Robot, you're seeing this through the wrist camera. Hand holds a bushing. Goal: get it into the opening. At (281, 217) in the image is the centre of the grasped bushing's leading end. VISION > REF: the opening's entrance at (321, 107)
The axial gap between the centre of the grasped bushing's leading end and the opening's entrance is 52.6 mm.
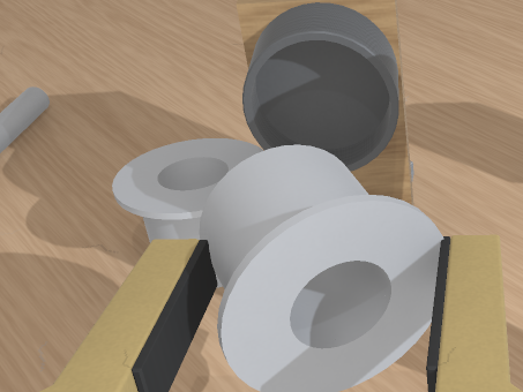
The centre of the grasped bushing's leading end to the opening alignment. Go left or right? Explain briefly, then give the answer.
Leading end at (281, 217), opening at (321, 107)
Gap along the axis ≈ 52.6 mm
Pushed straight in, it lands at (299, 109)
Its miss has a component of 20.9 px left
Scale that way ≈ 4.07 px/mm
Offset = 20.9 / 4.07 = 5.1 mm
=> Right

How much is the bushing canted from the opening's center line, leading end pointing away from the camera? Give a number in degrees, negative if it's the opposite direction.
-1

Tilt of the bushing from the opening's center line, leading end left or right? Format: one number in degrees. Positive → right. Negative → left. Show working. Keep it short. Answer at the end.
Leading end at (281, 217)
30 mm back along its center line: (341, 305)
If it were straight, that would be at (266, 303)
The difference has a component of 74.9 px right
At about 5.52 px/mm, that's 74.9 / 5.52 = 13.6 mm
Its rear end leans asin(13.6 / 30) = 27° that way, so its leading end points left
=> -27

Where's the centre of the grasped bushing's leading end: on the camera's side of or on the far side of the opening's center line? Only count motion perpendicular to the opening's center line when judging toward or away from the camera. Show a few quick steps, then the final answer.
Leading end at (281, 217), opening at (321, 107)
Gap along the axis ≈ 52.6 mm
Pushed straight in, it lands at (299, 109)
Its miss has a component of 6.5 px away from the camera
Scale that way ≈ 3.67 px/mm
Offset = 6.5 / 3.67 = 1.8 mm
=> Far side
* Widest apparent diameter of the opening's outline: 141 px
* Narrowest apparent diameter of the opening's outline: 127 px
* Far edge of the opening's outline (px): (311, 167)
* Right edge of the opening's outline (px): (389, 120)
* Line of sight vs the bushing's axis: 41°
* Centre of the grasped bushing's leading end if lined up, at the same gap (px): (307, 214)
